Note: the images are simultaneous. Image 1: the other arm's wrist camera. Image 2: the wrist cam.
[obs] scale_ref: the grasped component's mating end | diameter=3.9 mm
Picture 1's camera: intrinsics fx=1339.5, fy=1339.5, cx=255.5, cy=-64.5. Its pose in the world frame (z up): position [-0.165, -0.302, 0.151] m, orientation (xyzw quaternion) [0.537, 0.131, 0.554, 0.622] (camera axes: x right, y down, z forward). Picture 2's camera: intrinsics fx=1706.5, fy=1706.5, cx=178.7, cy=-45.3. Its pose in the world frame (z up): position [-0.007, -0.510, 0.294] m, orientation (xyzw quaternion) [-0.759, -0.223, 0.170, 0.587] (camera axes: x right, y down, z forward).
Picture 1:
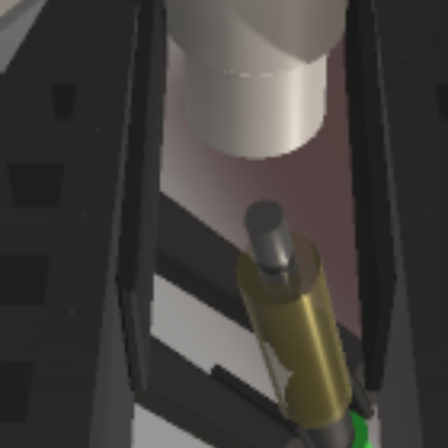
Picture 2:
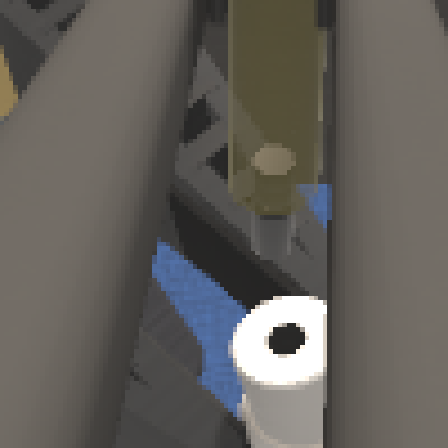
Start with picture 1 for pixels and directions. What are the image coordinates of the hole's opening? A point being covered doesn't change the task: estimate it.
(255,111)
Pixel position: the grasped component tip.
(263,216)
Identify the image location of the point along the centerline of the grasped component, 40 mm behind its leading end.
(318,406)
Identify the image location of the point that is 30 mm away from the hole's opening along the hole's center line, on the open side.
(253,329)
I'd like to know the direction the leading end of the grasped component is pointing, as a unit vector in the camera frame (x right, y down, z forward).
[-0.16, -0.70, -0.70]
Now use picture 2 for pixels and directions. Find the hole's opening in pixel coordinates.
(286,339)
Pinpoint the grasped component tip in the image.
(272,246)
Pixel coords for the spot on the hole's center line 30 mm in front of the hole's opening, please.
(219,141)
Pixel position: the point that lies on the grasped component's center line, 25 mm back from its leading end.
(275,60)
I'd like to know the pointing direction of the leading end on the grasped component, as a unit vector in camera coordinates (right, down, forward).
[0.02, 0.77, 0.63]
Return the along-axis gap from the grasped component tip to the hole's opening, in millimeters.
15.3 mm
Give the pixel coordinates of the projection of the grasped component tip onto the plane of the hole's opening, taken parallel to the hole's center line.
(303,342)
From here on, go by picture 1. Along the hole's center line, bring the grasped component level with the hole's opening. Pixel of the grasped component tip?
(265,97)
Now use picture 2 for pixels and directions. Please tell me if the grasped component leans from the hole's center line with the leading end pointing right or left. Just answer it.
left
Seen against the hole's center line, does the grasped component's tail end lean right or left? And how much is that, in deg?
right, 13°
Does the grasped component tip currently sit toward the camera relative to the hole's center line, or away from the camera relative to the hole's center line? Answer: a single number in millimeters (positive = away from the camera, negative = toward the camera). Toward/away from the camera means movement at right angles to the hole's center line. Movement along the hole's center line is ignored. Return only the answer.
-1.1
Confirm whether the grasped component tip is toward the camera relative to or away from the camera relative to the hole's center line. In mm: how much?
toward, 1.1 mm
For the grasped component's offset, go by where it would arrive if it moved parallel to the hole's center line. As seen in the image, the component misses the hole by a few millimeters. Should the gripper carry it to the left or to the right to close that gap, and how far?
To the left, 1.6 mm
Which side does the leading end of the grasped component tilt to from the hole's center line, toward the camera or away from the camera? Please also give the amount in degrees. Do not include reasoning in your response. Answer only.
away, 3°
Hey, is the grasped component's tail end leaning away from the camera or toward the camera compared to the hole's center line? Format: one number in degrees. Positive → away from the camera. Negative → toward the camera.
-3
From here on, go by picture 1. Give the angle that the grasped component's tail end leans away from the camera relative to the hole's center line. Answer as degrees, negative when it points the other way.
9
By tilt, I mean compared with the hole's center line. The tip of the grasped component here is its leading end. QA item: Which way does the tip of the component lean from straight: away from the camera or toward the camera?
The tip leans 9° toward the camera.
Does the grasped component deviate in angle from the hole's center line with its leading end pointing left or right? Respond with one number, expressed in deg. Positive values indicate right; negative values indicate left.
-10
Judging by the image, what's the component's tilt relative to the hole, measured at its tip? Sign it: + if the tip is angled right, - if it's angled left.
-10°
